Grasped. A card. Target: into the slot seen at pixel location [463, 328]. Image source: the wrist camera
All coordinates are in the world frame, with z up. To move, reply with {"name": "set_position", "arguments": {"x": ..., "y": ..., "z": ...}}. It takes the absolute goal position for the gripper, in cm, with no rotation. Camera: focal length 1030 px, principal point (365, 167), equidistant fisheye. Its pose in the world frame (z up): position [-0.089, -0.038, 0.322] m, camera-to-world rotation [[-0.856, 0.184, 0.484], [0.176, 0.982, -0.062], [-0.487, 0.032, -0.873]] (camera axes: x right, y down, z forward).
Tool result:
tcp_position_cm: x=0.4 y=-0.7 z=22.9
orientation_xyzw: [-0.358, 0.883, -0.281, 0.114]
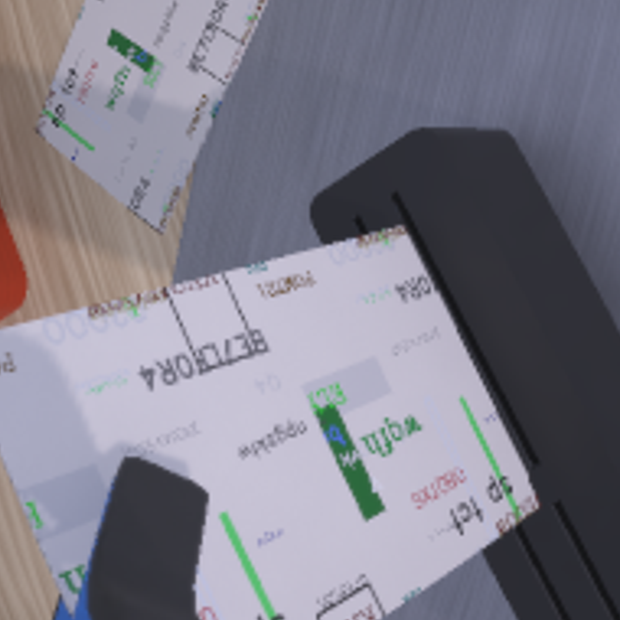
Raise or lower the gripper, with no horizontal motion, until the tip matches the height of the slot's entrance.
{"name": "set_position", "arguments": {"x": 0.4, "y": -0.7, "z": 22.5}}
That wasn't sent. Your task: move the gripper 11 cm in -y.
{"name": "set_position", "arguments": {"x": 0.4, "y": -11.7, "z": 22.9}}
